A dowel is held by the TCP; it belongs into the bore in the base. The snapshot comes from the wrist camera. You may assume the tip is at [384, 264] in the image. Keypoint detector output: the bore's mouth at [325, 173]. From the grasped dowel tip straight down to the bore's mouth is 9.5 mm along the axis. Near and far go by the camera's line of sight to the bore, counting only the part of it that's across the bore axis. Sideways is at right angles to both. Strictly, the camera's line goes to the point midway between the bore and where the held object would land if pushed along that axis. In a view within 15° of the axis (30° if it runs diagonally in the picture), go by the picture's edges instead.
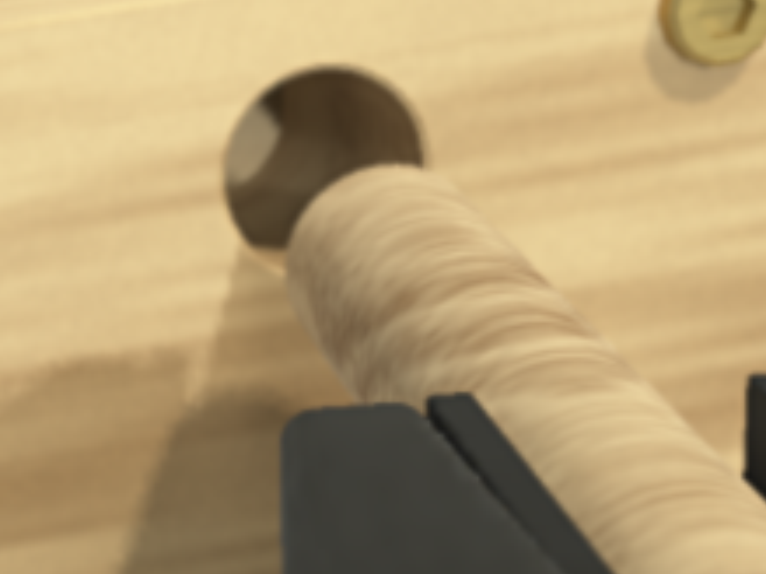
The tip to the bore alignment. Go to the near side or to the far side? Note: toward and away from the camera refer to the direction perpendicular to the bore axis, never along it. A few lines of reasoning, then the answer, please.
Tip at [384, 264], bore at [325, 173]
Gap along the axis ≈ 9.5 mm
Pushed straight in, it lands at [329, 233]
Its miss has a component of 31.9 px to the far side
Scale that way ≈ 16.66 px/mm
Offset = 31.9 / 16.66 = 1.9 mm
Answer: near side
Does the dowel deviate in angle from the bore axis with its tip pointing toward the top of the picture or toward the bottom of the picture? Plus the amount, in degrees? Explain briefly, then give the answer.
Tip at [384, 264]
30 mm back along its center line: [551, 465]
If it were straight, that would be at [610, 386]
The difference has a component of 97.0 px toward the bottom of the picture
At about 22.92 px/mm, that's 97.0 / 22.92 = 4.2 mm
Its rear end leans asin(4.2 / 30) = 8° that way, so its tip points toward the top of the picture
Answer: 8° up
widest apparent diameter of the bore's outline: 212 px
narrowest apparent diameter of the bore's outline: 194 px
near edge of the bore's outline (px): [238, 128]
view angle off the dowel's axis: 23°
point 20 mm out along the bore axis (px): [451, 234]
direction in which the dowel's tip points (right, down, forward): [-0.06, -0.40, 0.92]
